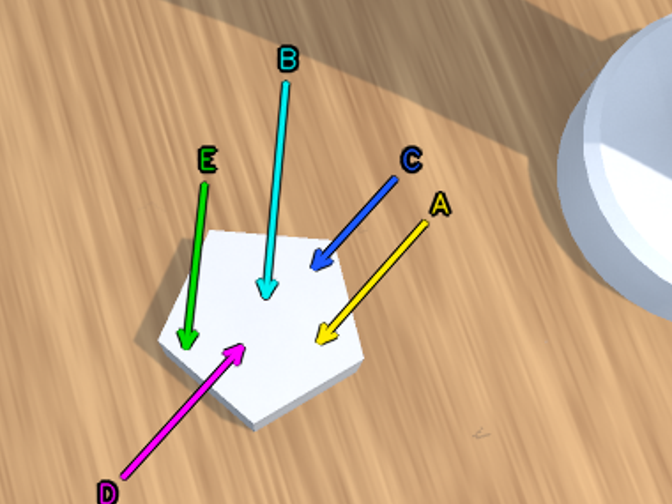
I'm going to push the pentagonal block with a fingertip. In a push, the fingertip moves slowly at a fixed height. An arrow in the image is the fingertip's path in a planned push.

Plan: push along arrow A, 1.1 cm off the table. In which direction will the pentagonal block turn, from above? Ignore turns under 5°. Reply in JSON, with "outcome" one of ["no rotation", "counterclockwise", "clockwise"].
{"outcome": "clockwise"}
